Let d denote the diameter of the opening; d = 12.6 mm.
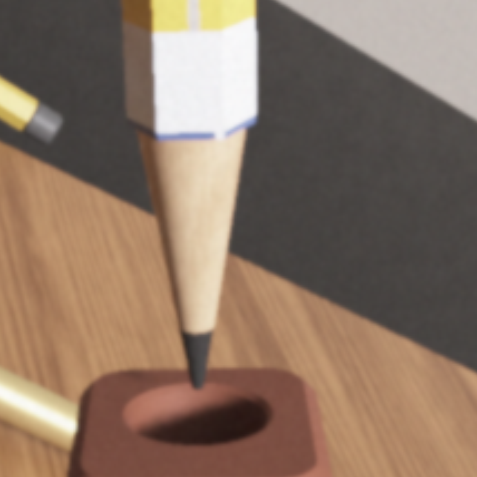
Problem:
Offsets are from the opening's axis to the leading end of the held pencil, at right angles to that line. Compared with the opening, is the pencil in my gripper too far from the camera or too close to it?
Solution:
It's too far from the camera.
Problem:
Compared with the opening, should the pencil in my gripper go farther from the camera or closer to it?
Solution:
It should go closer to the camera.
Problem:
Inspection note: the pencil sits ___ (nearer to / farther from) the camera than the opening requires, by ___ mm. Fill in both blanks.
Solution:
Farther from, 1.5 mm
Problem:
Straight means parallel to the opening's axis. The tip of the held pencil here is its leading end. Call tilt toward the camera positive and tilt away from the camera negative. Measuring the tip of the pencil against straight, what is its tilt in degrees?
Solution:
-3.2°
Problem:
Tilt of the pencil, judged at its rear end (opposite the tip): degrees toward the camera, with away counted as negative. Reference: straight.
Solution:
3.2°
